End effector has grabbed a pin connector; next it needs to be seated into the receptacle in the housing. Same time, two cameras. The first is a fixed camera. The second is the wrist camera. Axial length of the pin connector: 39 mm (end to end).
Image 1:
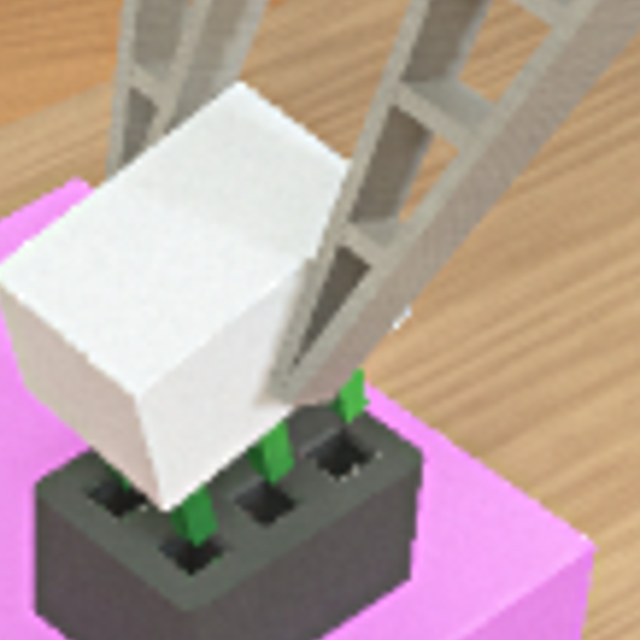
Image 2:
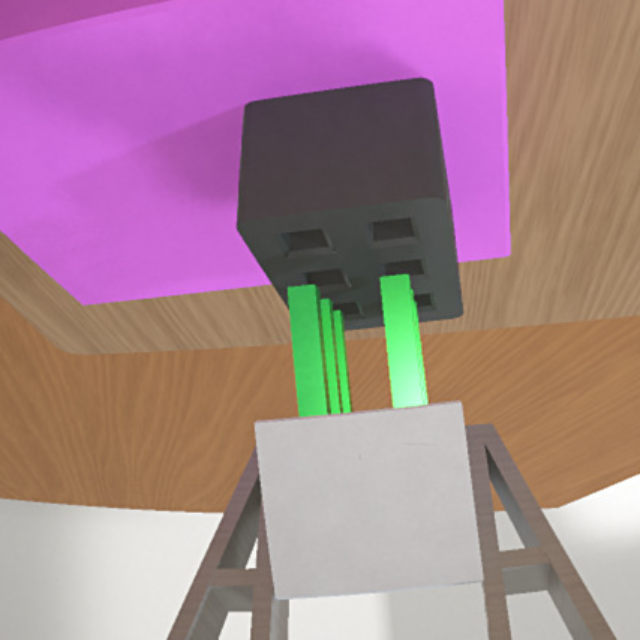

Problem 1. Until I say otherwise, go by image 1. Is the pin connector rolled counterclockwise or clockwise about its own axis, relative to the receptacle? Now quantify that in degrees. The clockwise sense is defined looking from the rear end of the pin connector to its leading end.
3° clockwise
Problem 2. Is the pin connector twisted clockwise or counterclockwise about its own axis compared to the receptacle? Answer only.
clockwise
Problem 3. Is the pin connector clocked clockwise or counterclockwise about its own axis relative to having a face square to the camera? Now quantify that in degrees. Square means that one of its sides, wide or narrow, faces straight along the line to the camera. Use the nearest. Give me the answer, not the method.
30° counterclockwise
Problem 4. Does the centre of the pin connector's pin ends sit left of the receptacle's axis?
no
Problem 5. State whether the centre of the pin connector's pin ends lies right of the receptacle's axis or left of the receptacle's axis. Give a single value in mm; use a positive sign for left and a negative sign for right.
-1
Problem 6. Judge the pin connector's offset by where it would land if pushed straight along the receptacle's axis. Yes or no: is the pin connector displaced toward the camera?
No
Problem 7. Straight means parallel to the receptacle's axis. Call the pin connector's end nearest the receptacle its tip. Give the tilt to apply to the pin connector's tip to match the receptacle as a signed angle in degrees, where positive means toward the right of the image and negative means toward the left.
-10°
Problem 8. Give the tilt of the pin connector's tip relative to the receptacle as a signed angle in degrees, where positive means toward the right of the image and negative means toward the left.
+10°
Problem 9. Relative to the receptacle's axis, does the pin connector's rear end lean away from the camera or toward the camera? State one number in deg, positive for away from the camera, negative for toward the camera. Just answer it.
-12
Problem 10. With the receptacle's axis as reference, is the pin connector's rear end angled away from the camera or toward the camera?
toward
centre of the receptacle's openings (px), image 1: (230, 471)
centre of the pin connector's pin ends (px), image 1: (238, 438)
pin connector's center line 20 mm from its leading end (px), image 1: (213, 336)
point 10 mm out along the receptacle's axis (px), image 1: (234, 409)
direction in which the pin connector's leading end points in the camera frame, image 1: [0.19, 0.61, 0.77]
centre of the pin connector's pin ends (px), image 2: (359, 297)
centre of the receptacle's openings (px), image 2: (363, 276)
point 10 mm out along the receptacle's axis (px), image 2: (366, 339)
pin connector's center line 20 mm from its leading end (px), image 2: (373, 435)
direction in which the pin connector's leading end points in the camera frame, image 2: [-0.12, -0.97, 0.23]
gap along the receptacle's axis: 4 mm
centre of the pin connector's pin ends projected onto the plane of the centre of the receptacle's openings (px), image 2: (358, 272)
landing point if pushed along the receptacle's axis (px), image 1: (236, 463)
